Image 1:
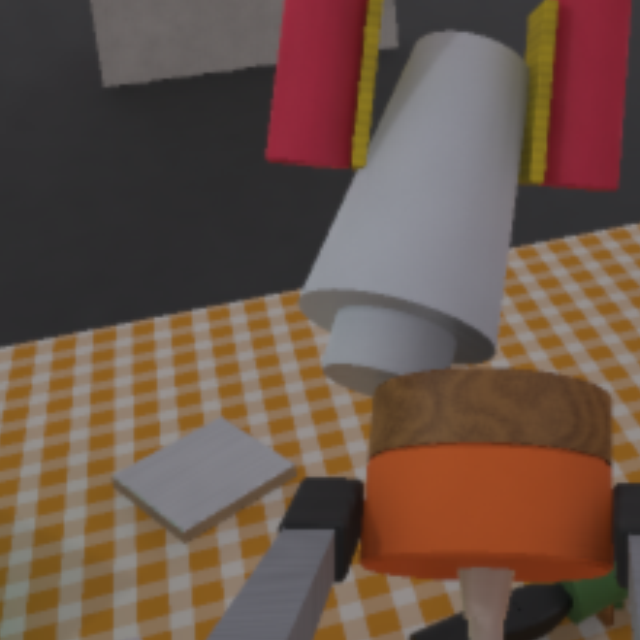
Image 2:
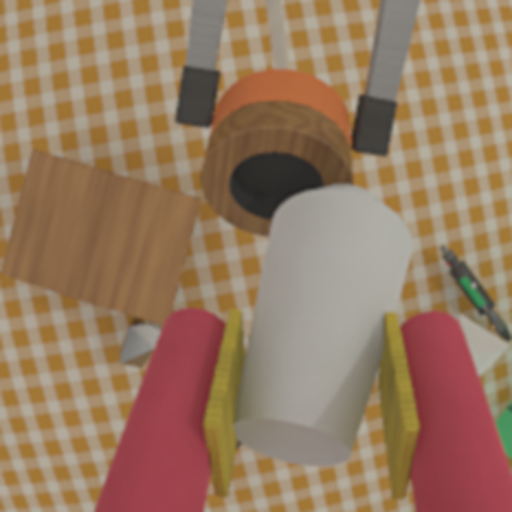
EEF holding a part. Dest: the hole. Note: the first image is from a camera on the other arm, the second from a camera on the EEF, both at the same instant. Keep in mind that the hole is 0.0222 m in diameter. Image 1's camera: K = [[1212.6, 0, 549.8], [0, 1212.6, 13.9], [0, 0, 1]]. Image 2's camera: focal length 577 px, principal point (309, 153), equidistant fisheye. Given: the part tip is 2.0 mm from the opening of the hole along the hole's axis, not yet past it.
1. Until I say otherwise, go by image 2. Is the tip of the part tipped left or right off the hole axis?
right
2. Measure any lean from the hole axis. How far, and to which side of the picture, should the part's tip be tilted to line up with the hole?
11° to the left
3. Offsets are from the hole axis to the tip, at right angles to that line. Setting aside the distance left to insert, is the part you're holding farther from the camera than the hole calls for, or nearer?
Farther
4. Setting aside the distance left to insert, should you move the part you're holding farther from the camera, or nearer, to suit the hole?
Nearer
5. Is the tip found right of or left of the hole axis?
right
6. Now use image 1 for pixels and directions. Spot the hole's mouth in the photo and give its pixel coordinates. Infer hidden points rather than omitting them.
(493, 395)
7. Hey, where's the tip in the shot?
(380, 385)
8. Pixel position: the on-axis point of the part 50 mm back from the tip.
(461, 103)
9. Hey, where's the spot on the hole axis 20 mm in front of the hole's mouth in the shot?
(498, 266)
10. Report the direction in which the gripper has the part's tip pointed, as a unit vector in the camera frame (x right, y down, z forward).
[-0.21, 0.83, -0.52]
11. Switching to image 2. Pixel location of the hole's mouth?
(276, 188)
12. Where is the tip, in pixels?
(347, 213)
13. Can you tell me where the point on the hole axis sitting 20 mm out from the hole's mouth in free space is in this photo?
(271, 254)
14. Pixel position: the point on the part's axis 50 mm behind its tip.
(300, 405)
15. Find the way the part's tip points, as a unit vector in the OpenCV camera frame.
[0.21, -0.63, 0.74]
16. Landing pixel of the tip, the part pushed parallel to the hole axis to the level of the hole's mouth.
(347, 207)
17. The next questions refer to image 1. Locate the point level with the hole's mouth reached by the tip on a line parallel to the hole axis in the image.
(379, 398)
